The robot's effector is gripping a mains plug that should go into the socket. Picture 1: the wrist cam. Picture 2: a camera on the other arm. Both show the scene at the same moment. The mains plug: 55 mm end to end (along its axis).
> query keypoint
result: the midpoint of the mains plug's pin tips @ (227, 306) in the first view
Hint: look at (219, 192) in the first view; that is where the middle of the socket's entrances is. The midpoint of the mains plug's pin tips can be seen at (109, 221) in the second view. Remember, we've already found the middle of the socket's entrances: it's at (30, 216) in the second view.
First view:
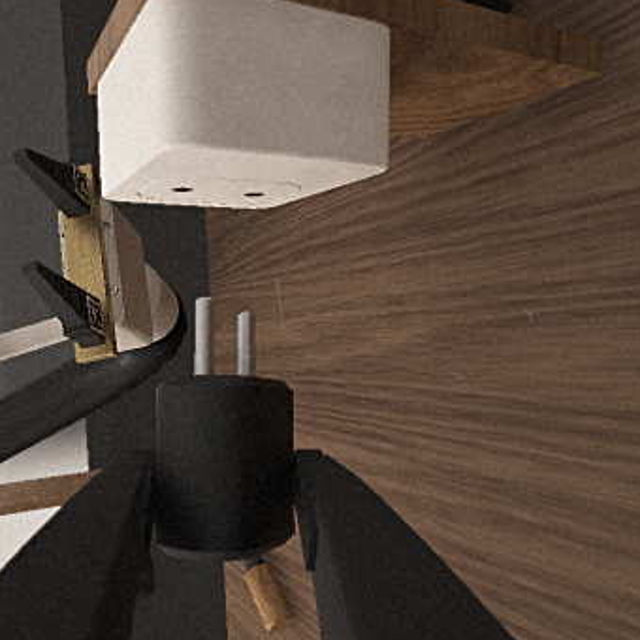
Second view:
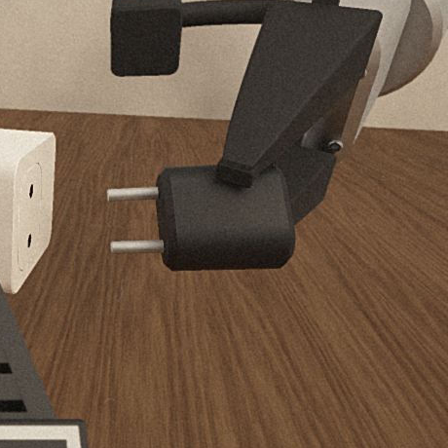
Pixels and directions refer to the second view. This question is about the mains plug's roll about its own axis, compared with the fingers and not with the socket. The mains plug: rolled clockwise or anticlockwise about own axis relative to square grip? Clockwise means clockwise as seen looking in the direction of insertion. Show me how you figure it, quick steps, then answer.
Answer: Across its leading end, its midline runs from (106, 189) to (111, 253)
Square in the fingers, that would run from (106, 199) to (111, 245)
So it's rolled about 31° anticlockwise
=> anticlockwise
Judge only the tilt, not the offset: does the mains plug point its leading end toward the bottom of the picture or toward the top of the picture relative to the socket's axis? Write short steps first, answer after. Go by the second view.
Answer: Leading end at (109, 221)
50 mm back along its center line: (262, 215)
If it were straight, that would be at (267, 241)
The difference has a component of 25.9 px toward the top of the picture
At about 3.06 px/mm, that's 25.9 / 3.06 = 8.5 mm
Its back end leans asin(8.5 / 50) = 10° that way, so its leading end points toward the bottom of the picture
=> down
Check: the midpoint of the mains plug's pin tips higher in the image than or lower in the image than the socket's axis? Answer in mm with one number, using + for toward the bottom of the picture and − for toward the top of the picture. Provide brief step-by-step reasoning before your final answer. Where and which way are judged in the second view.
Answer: Leading end at (109, 221), socket at (30, 216)
Gap along the axis ≈ 27.4 mm
Pushed straight in, it lands at (33, 211)
Its miss has a component of 5.1 px toward the top of the picture
Scale that way ≈ 2.74 px/mm
Offset = 5.1 / 2.74 = 1.9 mm
=> -1.9
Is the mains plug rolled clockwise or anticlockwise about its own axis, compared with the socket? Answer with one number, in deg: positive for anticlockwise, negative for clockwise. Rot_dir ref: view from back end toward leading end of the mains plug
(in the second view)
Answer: -34
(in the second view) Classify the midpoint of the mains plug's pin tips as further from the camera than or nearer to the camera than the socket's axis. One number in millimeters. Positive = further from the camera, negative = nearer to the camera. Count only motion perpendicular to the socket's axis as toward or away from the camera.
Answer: 3.9
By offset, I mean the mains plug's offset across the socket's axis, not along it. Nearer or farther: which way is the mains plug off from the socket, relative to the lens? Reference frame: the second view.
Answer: Farther
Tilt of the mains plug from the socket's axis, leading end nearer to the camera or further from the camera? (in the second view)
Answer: nearer
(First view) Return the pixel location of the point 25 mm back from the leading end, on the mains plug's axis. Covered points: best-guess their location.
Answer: (227, 411)
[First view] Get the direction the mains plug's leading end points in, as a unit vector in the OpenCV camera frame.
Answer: [0.00, -0.99, 0.12]
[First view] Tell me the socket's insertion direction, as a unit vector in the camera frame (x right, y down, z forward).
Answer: [-0.02, -0.99, -0.11]
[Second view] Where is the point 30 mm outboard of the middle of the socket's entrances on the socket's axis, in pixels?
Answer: (115, 227)
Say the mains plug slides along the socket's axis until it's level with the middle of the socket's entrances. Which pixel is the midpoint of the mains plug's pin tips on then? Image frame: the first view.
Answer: (225, 189)
